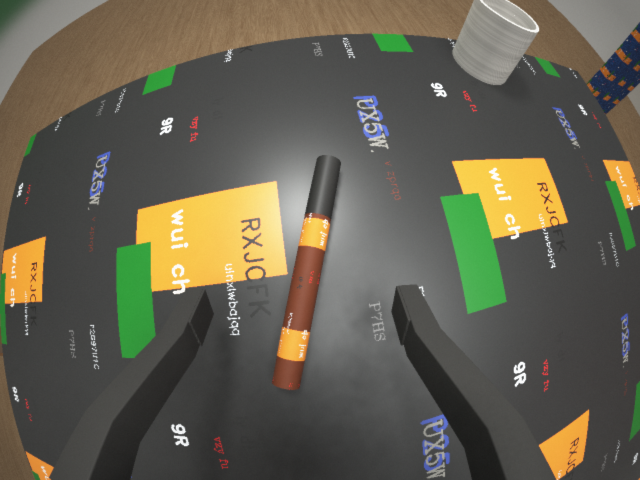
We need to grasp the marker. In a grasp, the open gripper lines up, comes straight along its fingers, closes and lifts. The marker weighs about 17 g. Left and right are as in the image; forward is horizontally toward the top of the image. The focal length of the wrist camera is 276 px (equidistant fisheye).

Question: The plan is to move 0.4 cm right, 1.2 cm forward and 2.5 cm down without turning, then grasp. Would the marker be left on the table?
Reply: No.
